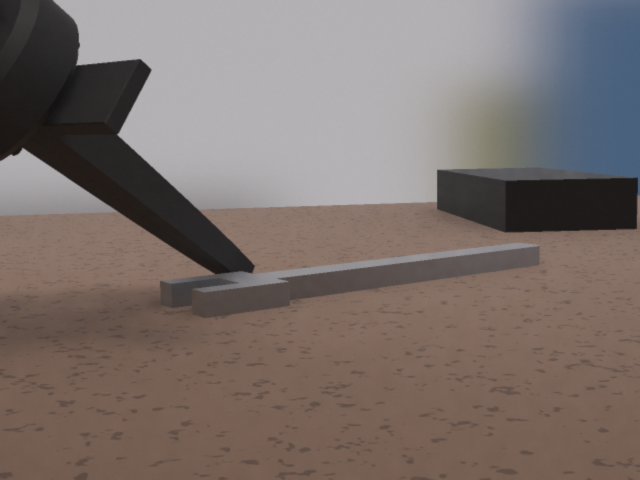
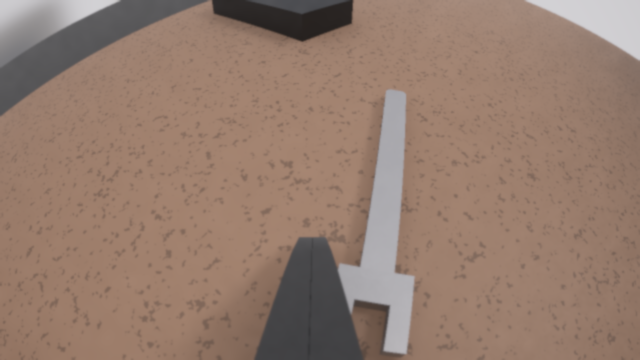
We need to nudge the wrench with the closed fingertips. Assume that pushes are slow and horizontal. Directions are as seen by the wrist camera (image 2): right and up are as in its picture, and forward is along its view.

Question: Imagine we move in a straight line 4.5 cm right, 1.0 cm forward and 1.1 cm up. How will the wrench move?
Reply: It slides, and turns counterclockwise by about 15° (seen from above).

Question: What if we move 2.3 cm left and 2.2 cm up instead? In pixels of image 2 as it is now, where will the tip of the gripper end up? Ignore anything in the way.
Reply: (264, 197)

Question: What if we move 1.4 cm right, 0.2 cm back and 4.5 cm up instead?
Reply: (341, 150)
